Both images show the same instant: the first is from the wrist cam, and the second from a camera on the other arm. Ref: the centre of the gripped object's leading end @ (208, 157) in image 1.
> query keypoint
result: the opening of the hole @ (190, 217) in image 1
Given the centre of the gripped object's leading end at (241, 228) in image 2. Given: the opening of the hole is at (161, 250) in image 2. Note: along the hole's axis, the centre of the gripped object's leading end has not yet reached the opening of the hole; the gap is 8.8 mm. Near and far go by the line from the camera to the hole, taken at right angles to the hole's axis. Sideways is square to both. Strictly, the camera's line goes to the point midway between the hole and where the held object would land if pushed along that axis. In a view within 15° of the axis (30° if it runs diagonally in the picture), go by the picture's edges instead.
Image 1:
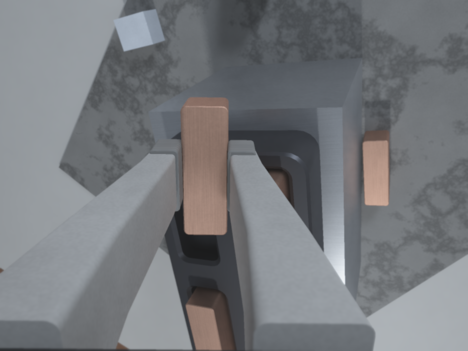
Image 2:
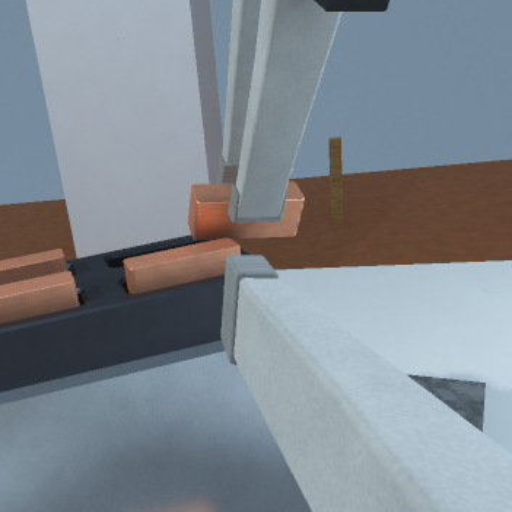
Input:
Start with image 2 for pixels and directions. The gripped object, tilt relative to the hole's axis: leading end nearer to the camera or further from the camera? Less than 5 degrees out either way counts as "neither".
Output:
Further

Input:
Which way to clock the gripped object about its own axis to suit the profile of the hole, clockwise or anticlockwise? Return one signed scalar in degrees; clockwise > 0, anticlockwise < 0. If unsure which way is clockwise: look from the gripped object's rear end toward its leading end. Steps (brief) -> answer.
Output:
Across its leading end, its midline runs from (189, 230) to (291, 226)
Matched to the hole, that would run from (191, 234) to (289, 223)
So it's rolled about 7° clockwise
Final answer: -7

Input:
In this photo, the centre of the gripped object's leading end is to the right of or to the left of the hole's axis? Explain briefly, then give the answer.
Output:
Leading end at (241, 228), hole at (161, 250)
Gap along the axis ≈ 8.8 mm
Pushed straight in, it lands at (242, 245)
Its miss has a component of 81.6 px to the right
Scale that way ≈ 1.98 px/mm
Offset = 81.6 / 1.98 = 41.2 mm
Final answer: Right

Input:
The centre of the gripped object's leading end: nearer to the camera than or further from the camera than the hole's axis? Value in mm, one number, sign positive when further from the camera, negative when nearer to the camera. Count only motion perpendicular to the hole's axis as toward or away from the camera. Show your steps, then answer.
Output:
Image 2: leading end at (241, 228), hole at (161, 250)
Image 1: leading end at (208, 157), hole at (190, 217)
Let g be the gap along the axis, d the offset away from image 2's camera, and s the offset to the right in image 2
s ≈ 41.3 mm
In image 2 it looks 5.0 mm out along the axis: 0.96 g + 0.29 d - 0.02 s = 5.0
In image 1 it looks -10.4 mm across the axis (right is positive): -0.89 d - 0.45 s = -10.4
Solving: g = 8.8 mm, d = -9.2 mm
Final answer: -9.2

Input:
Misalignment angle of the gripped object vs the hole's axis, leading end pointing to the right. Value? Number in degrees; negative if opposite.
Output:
-11

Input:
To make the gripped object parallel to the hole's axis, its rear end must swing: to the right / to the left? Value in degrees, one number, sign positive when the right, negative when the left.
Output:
-11
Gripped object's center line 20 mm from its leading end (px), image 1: (205, 173)
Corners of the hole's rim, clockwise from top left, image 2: (105, 256), (205, 235), (218, 245), (112, 267)
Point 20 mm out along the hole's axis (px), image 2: (155, 213)
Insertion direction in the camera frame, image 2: [0.15, 0.92, 0.37]
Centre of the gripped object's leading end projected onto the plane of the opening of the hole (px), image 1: (216, 149)
